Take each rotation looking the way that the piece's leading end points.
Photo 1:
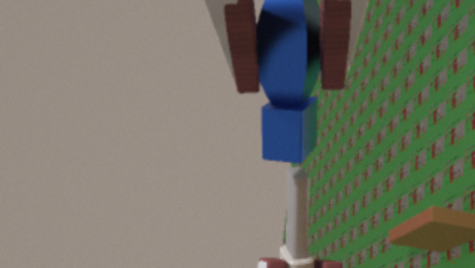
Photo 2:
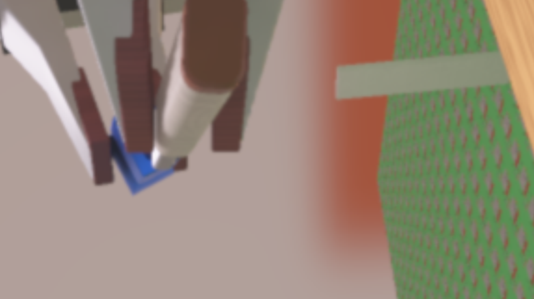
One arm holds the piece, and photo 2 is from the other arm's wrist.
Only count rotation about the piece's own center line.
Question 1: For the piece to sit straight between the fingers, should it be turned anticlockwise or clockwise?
anticlockwise
